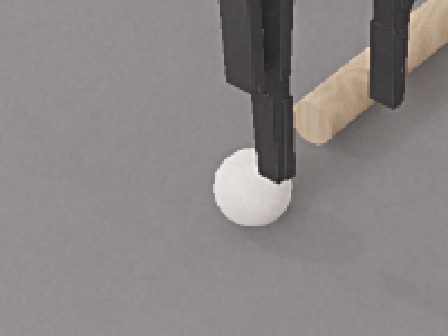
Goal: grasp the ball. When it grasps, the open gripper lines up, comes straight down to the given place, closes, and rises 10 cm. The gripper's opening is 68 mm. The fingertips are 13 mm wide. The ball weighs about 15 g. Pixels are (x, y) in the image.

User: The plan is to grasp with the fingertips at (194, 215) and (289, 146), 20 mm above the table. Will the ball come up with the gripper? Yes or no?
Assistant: Yes
